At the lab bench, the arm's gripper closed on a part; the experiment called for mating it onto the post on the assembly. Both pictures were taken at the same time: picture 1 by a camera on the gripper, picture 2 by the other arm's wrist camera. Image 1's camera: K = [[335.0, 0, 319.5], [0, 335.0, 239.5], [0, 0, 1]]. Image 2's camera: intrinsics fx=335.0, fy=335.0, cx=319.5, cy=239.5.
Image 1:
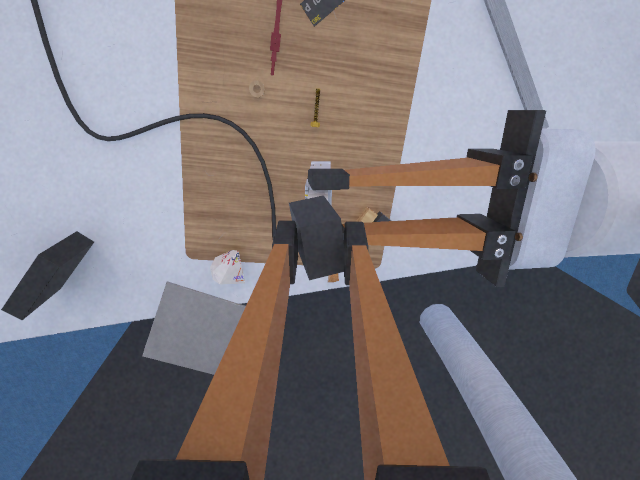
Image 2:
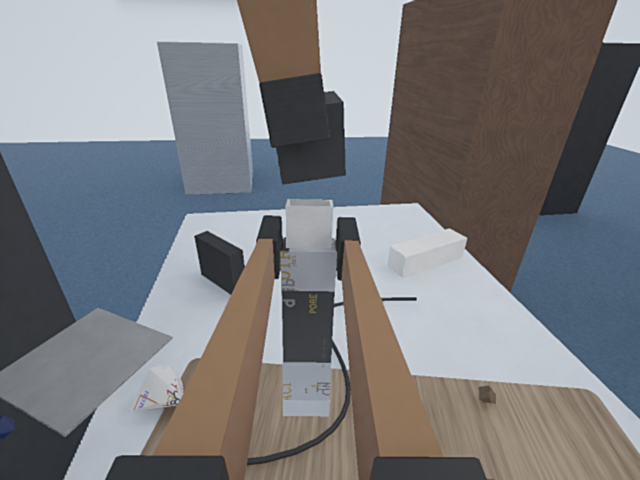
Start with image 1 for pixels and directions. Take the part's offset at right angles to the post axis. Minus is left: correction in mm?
3 mm
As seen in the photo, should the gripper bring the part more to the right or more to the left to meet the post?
It should bring it more to the right.
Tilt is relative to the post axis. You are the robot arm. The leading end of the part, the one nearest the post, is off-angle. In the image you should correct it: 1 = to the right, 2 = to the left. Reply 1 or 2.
1
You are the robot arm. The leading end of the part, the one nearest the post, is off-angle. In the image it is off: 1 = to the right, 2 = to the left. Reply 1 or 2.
2
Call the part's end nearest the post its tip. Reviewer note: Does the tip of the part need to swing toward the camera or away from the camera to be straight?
The tip needs to swing 4° away from the camera.
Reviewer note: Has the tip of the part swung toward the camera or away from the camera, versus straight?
The tip has swung 4° toward the camera.
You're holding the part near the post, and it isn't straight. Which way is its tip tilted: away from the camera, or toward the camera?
toward
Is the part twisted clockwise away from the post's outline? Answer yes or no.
No
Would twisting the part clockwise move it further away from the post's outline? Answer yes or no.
No
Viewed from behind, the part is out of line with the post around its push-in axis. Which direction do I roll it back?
Clockwise
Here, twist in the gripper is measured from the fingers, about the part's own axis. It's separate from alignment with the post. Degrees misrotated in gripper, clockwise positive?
-8°
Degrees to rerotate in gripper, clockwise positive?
+8°
